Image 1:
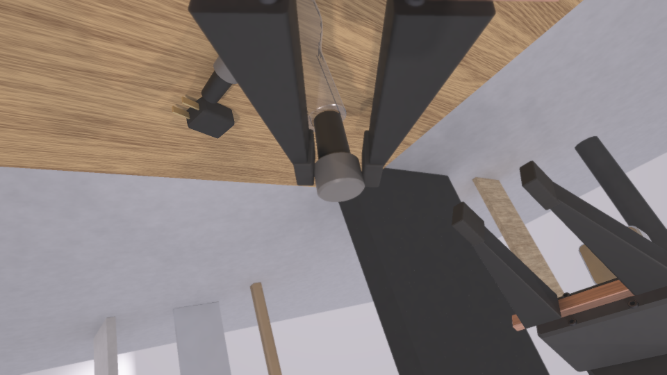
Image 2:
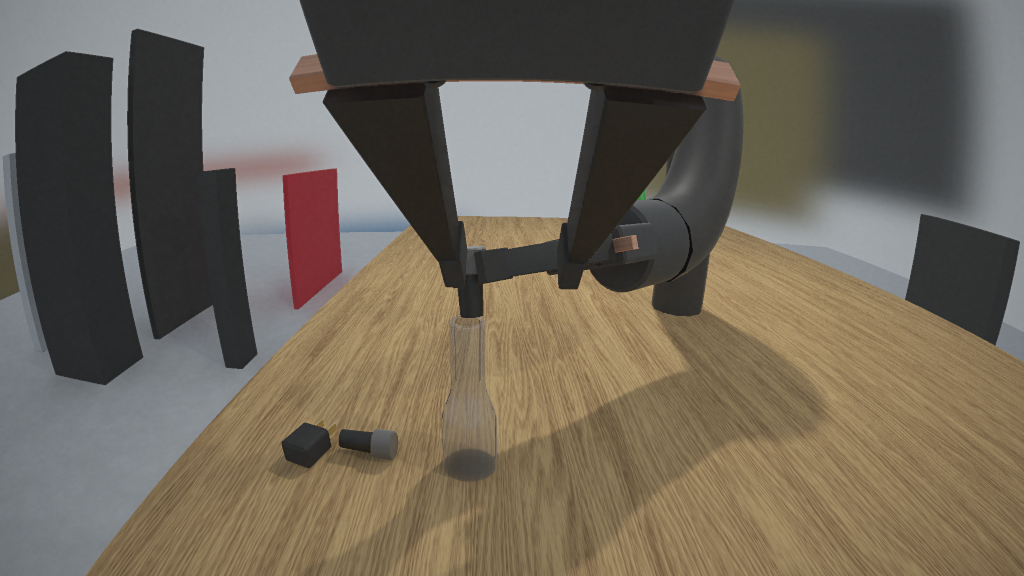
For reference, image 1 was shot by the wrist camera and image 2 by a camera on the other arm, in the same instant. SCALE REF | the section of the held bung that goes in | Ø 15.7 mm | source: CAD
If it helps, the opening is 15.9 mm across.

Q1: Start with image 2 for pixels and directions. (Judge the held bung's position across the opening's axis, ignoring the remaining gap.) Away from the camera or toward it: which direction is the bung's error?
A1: Away from the camera.

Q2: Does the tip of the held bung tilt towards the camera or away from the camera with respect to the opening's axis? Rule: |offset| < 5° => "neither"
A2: Towards

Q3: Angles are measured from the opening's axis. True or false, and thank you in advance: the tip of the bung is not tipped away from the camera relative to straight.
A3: True

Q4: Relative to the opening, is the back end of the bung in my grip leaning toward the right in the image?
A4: No
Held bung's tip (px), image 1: [327, 119]
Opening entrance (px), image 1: [326, 119]
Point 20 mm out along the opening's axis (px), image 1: [338, 150]
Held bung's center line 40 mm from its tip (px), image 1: [340, 189]
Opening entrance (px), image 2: [467, 321]
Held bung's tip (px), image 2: [471, 315]
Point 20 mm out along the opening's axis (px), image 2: [467, 289]
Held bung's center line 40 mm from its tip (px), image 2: [467, 250]
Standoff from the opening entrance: 3.0 mm
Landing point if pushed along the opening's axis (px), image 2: [472, 320]
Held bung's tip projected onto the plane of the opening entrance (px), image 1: [325, 115]

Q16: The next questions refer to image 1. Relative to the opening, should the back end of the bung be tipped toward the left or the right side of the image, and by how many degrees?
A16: Toward the right side, 8 degrees

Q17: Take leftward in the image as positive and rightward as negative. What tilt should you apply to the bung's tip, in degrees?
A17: 8°
